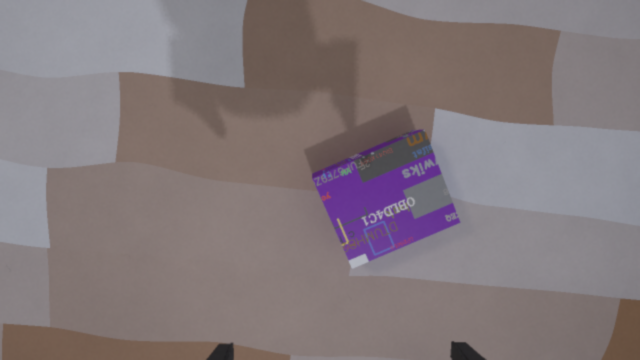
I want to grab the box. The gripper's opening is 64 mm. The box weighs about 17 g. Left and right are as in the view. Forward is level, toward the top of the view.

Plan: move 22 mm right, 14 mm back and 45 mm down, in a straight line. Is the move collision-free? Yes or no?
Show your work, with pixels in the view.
Path of the gripper's tip: [343, 349] to [382, 311]
Height above the table: 96 mm to 51 mm
Nothing is in the way.
Answer: Yes

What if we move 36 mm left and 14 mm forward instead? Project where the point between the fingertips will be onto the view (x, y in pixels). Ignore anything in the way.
[217, 307]

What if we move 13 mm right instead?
[388, 348]

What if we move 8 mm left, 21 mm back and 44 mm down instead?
[314, 328]

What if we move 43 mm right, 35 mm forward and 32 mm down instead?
[447, 208]

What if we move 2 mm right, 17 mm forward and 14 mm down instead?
[346, 276]

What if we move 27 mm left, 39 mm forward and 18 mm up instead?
[232, 240]

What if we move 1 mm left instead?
[340, 349]

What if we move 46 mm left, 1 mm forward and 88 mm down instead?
[245, 245]
